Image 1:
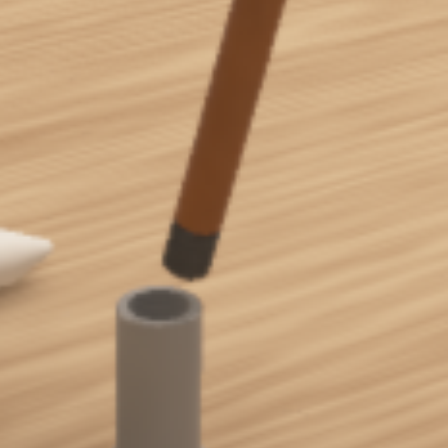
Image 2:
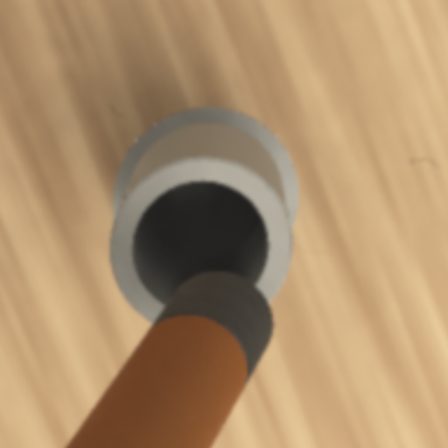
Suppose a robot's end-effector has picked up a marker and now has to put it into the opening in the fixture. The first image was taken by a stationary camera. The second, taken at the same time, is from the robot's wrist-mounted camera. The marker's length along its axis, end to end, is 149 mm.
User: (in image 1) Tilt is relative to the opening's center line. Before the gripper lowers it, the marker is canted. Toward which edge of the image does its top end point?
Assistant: Right
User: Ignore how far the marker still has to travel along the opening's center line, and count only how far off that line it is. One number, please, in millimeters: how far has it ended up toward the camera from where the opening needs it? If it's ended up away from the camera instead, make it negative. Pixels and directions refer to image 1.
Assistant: -4.0 mm
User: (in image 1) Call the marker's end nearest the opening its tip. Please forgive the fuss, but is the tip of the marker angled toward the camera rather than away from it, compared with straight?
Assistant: No
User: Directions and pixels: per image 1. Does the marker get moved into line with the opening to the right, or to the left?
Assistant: left
